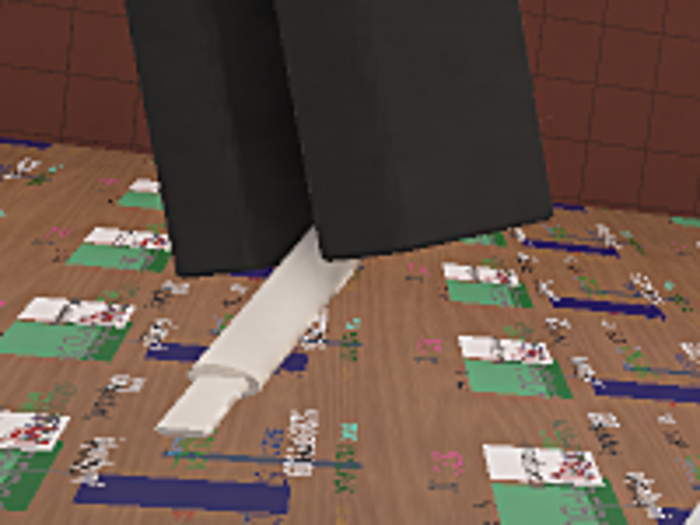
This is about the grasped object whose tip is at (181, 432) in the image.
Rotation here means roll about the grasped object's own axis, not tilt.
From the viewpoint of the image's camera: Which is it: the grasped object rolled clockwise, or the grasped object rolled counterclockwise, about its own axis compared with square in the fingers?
clockwise
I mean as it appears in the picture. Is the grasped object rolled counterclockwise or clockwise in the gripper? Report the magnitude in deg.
9 degrees clockwise
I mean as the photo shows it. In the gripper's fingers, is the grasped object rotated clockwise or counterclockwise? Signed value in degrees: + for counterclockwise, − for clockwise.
-9
